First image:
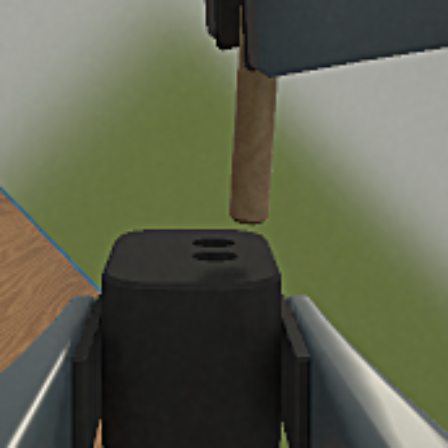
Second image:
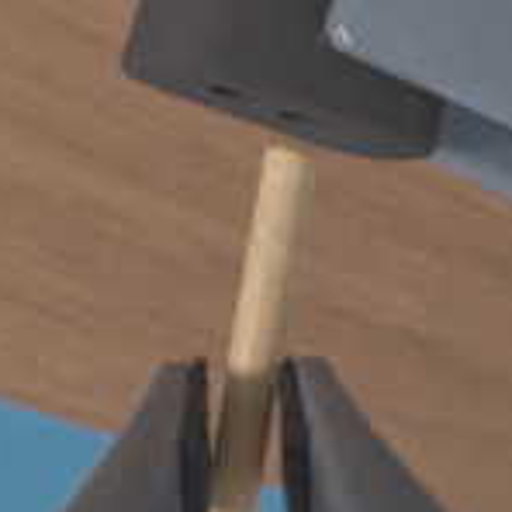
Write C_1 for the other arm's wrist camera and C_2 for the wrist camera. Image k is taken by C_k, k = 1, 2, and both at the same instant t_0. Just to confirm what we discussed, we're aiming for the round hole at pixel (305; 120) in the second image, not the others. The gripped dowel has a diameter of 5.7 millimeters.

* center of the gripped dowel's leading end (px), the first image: (248, 220)
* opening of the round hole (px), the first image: (214, 256)
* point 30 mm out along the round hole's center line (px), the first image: (215, 42)
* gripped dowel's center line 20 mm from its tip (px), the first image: (257, 82)
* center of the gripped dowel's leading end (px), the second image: (292, 150)
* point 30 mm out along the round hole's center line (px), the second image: (234, 376)
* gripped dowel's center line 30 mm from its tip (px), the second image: (244, 425)
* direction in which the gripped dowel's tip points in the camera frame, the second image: [0.18, -0.96, 0.22]
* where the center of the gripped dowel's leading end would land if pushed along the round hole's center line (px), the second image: (303, 112)
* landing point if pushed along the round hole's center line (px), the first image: (248, 252)
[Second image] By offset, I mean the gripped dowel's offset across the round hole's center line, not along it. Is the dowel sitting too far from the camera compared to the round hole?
No
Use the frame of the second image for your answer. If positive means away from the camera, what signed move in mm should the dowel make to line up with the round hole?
+5.5 mm
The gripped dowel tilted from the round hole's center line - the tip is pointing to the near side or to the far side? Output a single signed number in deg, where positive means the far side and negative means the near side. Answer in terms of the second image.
1.0
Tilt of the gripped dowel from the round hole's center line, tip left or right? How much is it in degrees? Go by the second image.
left, 5.4°
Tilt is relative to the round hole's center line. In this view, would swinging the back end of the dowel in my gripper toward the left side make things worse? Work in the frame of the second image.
No
